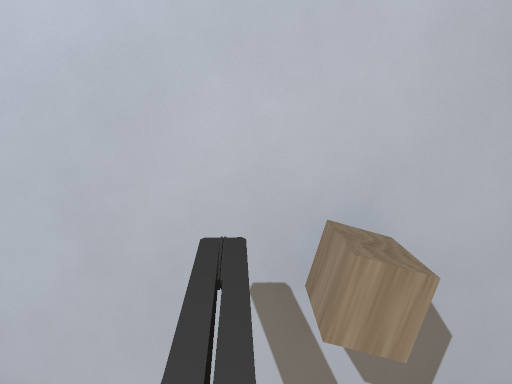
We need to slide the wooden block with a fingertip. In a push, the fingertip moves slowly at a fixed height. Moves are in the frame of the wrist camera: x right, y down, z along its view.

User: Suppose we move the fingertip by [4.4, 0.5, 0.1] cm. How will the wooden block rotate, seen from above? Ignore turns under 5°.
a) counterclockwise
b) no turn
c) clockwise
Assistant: c

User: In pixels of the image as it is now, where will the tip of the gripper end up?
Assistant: [349, 254]

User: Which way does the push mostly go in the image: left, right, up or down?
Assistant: right
